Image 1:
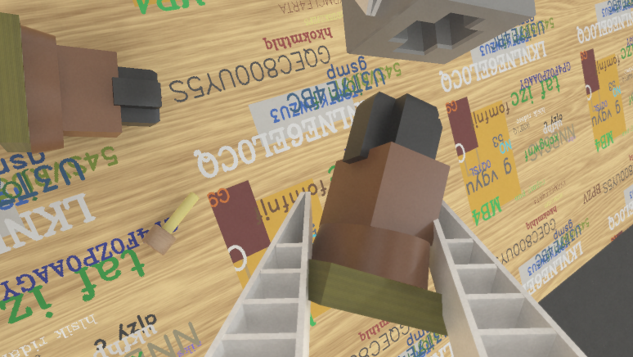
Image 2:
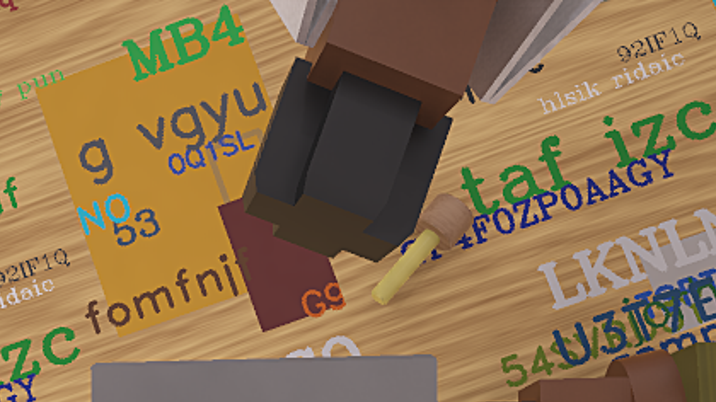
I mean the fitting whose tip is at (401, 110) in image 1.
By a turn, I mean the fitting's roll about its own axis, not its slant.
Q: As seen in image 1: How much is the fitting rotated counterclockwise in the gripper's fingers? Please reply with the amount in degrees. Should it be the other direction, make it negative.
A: -24.8
